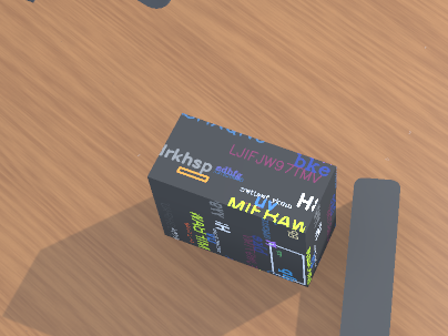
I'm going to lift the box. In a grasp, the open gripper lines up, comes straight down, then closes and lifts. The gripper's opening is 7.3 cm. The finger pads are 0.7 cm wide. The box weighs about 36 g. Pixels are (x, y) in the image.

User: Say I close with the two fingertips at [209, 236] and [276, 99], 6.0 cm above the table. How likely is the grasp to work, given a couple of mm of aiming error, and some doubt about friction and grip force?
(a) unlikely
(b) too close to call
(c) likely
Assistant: a
